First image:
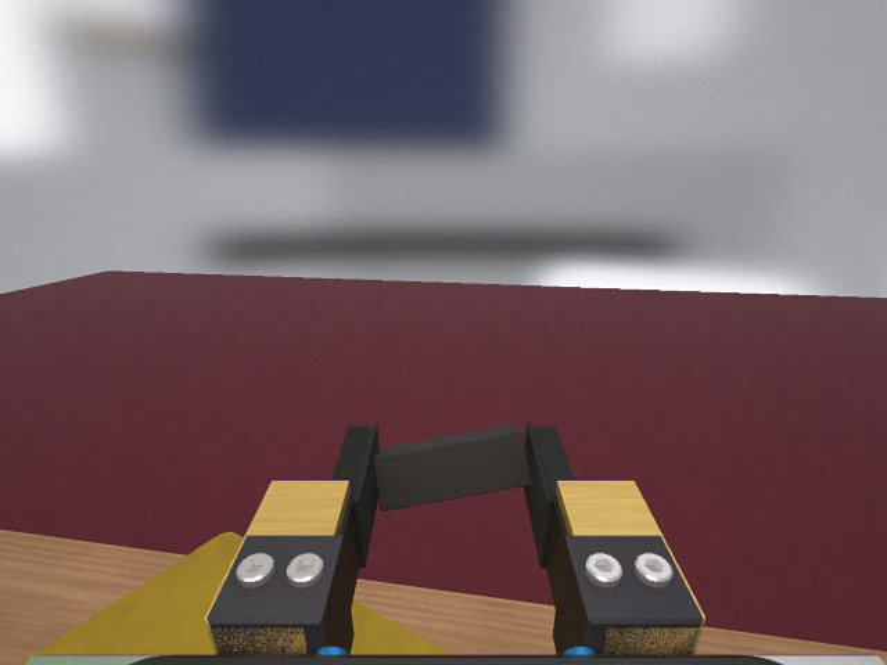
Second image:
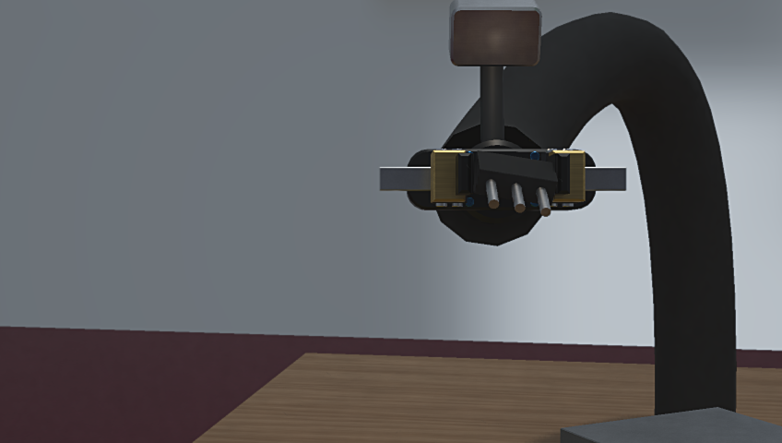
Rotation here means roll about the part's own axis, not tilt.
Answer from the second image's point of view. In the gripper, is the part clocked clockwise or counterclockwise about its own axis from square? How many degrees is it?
clockwise, 10°

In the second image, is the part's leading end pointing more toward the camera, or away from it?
toward

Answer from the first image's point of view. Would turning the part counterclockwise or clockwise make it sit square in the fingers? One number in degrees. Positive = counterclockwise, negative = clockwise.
-10

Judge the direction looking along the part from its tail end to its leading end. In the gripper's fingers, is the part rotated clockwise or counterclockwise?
counterclockwise

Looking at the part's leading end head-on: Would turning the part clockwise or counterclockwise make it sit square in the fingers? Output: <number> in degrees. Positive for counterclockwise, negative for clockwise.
+10
